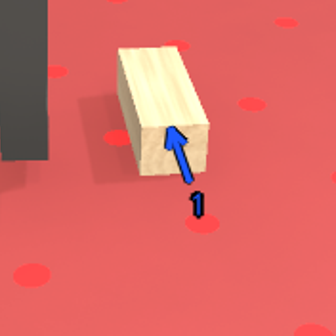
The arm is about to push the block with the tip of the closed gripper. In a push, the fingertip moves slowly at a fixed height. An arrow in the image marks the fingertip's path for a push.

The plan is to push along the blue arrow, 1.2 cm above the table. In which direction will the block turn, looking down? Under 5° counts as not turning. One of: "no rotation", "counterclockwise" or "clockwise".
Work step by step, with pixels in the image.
The push goes from (189, 180) to (171, 130).
In the image, it goes mostly up.
The center of mass is at (159, 107). Projected to the push's height, it's at (159, 98).
The push's line passes through the center of mass.
Pushing up, through the center of mass, slides it with almost no turn.
Answer: no rotation
